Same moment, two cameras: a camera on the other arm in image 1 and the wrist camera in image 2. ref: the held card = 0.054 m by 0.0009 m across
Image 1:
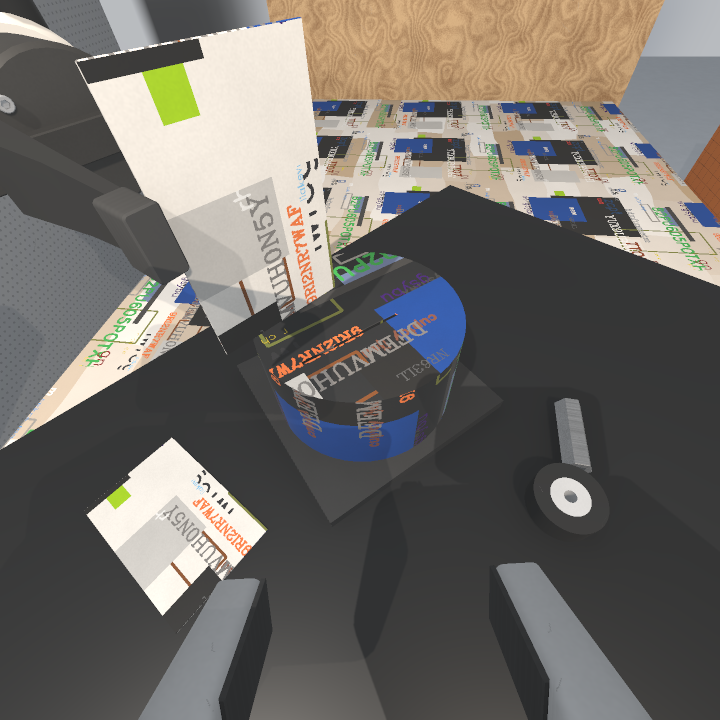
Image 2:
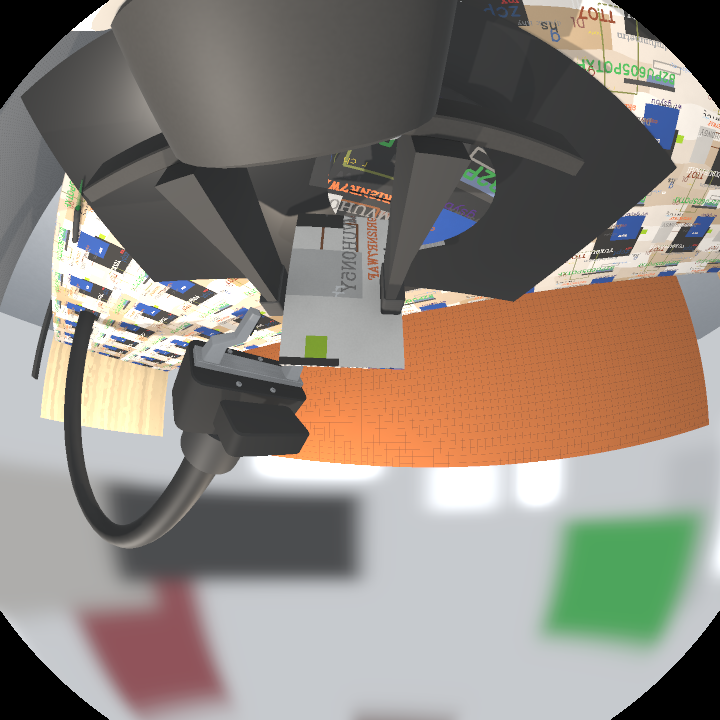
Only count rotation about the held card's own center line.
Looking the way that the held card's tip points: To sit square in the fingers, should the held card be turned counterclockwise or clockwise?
counterclockwise
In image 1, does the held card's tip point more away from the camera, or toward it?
away
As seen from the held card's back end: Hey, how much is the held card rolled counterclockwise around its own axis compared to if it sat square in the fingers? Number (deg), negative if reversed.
-8.4
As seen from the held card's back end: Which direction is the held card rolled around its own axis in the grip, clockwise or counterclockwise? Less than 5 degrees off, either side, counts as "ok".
clockwise
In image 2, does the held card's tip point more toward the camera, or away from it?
away
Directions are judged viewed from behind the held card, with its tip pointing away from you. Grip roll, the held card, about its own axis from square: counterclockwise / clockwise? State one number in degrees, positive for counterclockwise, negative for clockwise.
-8.4
